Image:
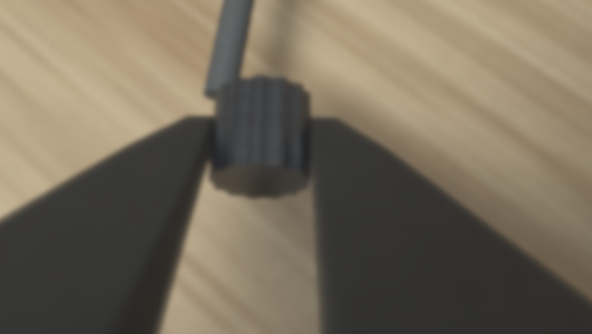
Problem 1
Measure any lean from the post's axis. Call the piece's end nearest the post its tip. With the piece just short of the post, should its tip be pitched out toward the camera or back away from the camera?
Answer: Out toward the camera
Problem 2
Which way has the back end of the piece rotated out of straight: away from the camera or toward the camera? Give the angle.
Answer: Toward the camera, 4°
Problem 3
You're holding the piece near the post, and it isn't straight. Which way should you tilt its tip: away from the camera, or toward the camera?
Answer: toward
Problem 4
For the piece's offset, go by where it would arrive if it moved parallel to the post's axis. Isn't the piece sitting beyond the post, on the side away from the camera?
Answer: No
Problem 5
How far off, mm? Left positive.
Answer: -7 mm
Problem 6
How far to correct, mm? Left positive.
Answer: 7 mm
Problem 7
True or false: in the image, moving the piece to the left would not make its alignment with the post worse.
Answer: True
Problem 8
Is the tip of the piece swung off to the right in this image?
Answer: No.
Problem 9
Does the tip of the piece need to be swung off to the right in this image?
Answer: Yes.
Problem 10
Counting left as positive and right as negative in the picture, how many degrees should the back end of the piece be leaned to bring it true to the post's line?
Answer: 6°
